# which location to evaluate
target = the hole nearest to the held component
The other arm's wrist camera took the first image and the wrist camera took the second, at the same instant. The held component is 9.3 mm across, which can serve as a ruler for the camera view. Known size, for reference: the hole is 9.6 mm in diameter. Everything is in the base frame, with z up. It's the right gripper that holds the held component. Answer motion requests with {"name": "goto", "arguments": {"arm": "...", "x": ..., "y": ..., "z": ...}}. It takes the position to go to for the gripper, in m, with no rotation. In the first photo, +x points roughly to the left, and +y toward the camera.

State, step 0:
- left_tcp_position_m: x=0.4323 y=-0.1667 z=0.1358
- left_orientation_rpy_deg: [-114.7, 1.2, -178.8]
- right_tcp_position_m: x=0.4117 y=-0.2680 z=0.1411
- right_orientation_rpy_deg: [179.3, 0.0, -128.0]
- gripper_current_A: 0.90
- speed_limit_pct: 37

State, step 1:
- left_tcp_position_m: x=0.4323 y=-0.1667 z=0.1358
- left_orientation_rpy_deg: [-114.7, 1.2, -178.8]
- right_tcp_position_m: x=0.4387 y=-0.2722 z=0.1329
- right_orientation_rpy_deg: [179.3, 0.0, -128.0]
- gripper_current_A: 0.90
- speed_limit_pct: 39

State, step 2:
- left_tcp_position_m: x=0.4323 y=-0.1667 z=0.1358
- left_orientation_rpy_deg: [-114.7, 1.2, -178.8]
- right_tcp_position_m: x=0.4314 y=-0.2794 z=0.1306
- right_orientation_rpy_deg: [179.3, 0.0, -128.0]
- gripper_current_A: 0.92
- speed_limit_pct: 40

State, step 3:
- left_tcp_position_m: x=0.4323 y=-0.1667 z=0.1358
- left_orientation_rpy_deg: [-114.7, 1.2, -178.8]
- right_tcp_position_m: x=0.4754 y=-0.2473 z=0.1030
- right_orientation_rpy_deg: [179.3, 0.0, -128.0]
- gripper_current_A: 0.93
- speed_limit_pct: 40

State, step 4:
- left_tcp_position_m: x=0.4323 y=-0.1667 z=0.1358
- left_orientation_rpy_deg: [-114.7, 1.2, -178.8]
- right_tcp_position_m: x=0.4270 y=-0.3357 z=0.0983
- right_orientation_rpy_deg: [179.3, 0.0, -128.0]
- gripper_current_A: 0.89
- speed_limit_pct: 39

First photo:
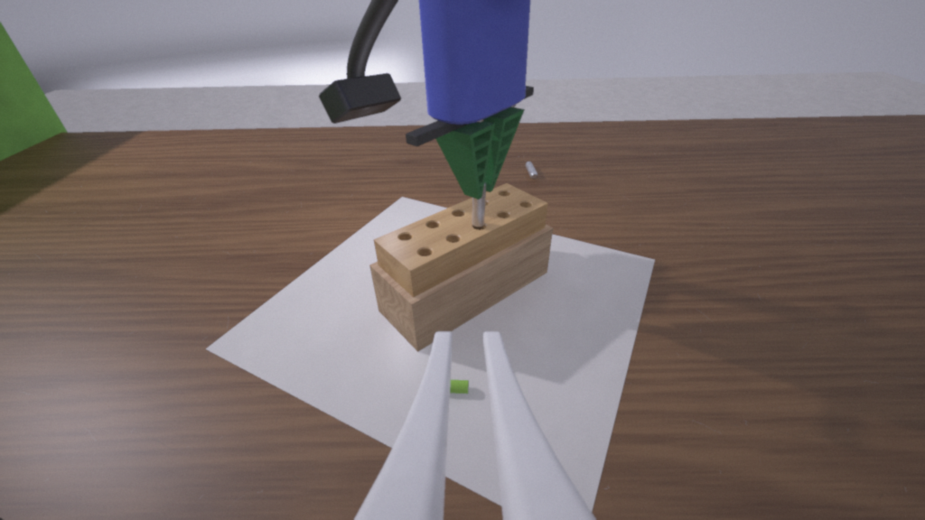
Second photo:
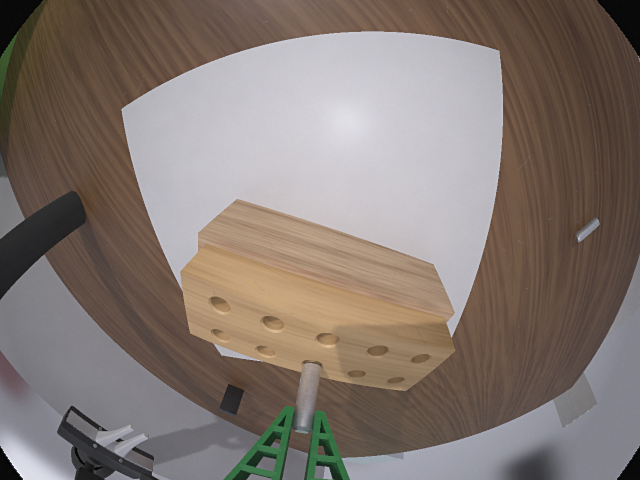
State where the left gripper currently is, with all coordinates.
x=0.4323 y=-0.1667 z=0.1358
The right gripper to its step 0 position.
{"name": "goto", "arguments": {"arm": "right", "x": 0.4117, "y": -0.2680, "z": 0.1411}}
